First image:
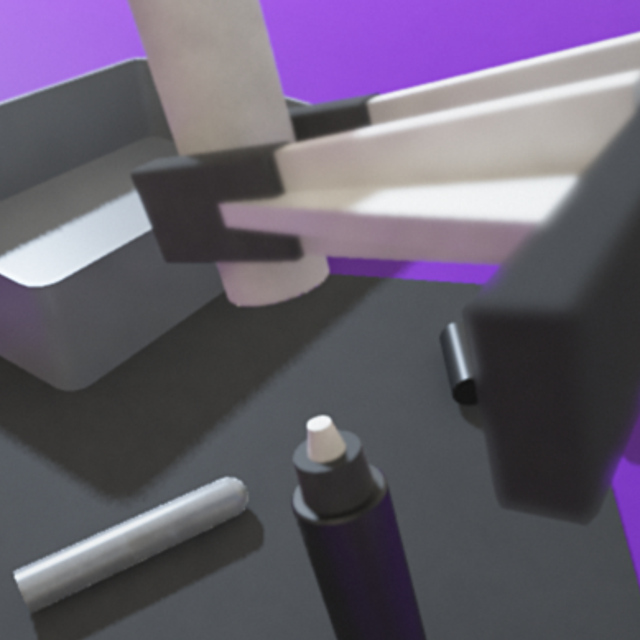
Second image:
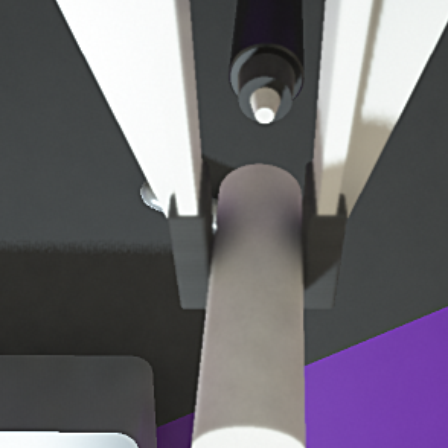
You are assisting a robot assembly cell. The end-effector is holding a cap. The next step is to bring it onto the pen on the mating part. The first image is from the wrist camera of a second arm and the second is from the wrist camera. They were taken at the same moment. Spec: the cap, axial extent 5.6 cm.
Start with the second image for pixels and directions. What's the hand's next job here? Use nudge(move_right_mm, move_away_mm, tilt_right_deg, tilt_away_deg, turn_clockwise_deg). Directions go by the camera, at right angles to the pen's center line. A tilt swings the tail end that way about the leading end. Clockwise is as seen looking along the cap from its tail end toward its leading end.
nudge(0.2, 0.0, 0, 0, 0)
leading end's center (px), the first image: x=278, y=284
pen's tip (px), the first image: x=318, y=423
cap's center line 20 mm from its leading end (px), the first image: x=242, y=161
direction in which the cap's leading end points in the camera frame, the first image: [0.23, 0.85, 0.47]
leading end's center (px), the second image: x=260, y=194
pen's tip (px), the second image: x=264, y=115
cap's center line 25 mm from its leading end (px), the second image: x=256, y=288
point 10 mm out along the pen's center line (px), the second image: x=263, y=142
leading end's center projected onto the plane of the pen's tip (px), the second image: x=263, y=115
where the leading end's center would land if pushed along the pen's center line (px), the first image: x=319, y=422
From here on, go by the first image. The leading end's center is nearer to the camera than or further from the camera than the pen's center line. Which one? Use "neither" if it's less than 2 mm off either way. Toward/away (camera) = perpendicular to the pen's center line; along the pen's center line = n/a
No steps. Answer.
neither
